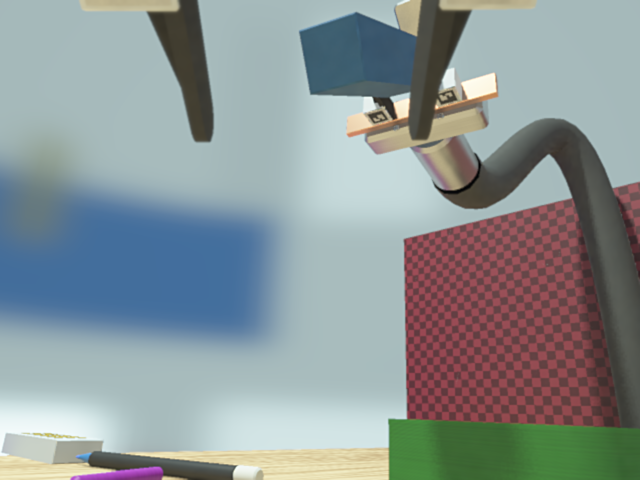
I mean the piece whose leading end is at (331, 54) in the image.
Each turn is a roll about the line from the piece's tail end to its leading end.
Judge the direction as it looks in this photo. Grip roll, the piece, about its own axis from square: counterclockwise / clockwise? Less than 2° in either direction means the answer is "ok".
Clockwise
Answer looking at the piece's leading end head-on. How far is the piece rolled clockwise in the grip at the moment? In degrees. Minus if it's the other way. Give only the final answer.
4
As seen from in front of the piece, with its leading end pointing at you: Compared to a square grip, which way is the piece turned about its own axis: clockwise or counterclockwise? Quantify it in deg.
Clockwise, 4°
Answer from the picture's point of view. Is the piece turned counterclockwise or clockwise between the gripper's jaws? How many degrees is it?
Clockwise, 4°
